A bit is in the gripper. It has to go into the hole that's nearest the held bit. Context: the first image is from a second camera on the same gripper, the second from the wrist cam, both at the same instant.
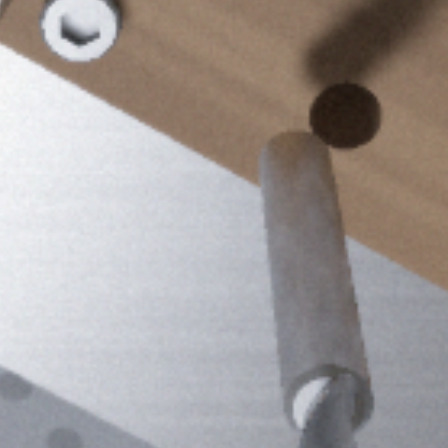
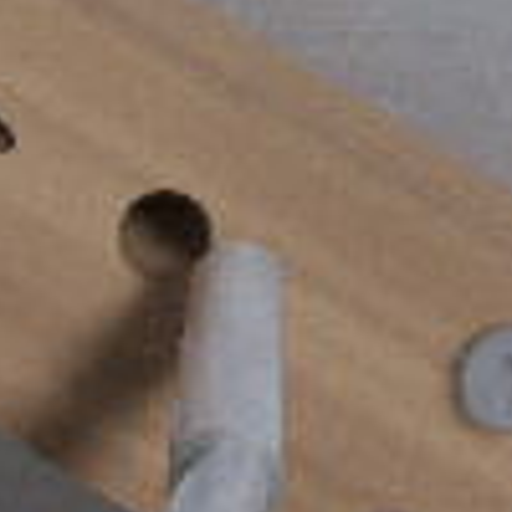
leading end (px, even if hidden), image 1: [294, 160]
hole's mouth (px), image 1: [345, 116]
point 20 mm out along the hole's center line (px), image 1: [361, 231]
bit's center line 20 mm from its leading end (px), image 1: [312, 286]
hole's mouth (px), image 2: [164, 237]
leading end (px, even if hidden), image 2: [237, 285]
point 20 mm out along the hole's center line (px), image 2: [159, 330]
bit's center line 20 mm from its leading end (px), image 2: [229, 389]
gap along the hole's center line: 9.2 mm
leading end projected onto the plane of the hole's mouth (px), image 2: [236, 244]
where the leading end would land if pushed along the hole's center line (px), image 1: [290, 110]
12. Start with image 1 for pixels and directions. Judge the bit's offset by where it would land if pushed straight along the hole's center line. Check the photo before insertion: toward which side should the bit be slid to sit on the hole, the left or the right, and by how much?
The right, 4.4 mm
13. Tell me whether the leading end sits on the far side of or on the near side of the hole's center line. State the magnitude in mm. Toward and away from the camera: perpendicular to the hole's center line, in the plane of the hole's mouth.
near side, 1.0 mm
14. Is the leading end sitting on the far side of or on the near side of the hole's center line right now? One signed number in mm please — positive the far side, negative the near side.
-1.0
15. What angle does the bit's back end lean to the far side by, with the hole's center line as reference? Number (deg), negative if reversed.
0
